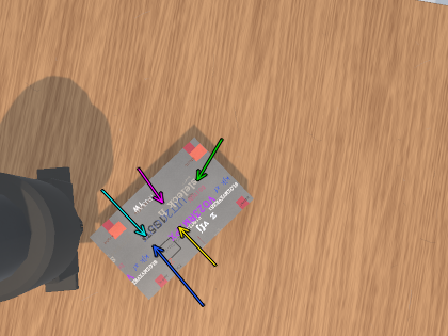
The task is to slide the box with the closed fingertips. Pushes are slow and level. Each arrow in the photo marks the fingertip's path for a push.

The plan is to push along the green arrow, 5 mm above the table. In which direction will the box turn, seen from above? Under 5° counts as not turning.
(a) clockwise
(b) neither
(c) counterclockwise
b
